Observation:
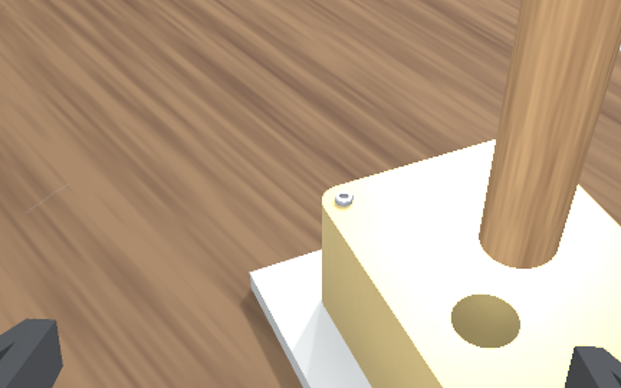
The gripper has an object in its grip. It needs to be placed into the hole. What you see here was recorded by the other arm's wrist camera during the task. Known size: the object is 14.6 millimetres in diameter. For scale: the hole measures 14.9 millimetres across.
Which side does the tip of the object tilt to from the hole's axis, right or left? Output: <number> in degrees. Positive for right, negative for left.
1
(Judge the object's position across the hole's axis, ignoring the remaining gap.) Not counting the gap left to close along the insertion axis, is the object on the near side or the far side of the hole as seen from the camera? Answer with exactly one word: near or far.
near
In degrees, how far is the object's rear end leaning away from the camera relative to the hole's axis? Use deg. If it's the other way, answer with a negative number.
-2
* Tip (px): (518, 239)
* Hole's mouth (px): (485, 320)
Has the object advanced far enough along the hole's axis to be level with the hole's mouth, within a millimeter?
No
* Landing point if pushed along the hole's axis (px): (493, 328)
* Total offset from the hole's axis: 0.3 cm
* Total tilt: 2°
